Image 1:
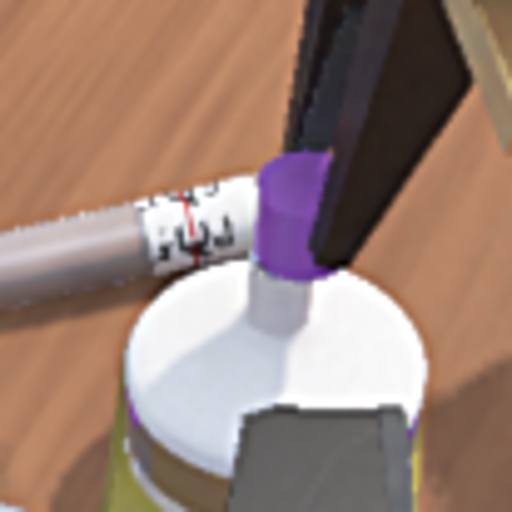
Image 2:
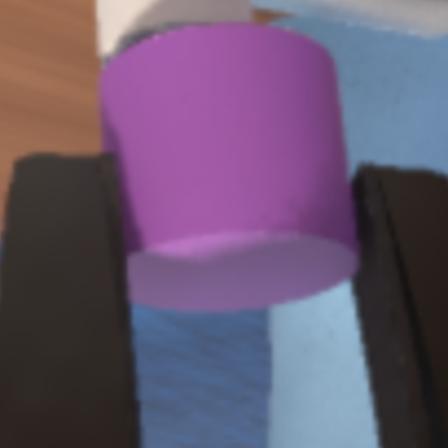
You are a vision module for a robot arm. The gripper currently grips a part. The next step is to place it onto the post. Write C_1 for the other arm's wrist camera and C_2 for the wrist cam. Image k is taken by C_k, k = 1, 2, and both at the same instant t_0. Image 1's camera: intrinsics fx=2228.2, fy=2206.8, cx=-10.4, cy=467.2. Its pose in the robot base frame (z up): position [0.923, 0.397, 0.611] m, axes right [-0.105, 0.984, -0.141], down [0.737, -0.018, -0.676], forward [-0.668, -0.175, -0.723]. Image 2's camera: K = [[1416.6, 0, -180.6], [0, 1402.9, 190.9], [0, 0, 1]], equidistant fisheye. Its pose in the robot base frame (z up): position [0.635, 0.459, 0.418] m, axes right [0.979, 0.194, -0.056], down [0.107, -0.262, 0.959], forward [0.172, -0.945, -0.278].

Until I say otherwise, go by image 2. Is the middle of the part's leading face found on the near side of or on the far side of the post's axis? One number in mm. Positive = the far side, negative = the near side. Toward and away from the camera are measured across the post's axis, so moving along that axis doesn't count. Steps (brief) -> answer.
Image 2: leading end at [217, 76], post at [178, 61]
Image 1: leading end at [303, 250], post at [282, 256]
Let g be the gap along the axis, d the offset away from image 2's camera, and s the offset to the right in image 2
s ≈ 2.4 mm
In image 2 it looks 1.1 mm out along the axis: 0.89 g + 0.45 d - 0.01 s = 1.1
In image 1 it looks 3.1 mm across the axis (right is positive): -0.87 d + 0.49 s = 3.1
Solving: g = 2.4 mm, d = -2.2 mm
=> -2.2
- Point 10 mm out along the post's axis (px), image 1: [285, 206]
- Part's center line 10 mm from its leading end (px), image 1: [307, 199]
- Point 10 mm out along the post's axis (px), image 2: [189, 205]
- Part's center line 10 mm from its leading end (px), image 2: [229, 227]
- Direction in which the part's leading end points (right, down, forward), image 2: [0.03, -0.93, 0.37]
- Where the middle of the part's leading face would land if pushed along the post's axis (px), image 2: [214, 42]
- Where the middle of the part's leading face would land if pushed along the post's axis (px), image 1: [302, 262]
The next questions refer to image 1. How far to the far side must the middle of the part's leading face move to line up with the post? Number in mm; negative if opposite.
+0.9
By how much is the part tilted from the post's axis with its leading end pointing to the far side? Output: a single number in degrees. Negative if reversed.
0
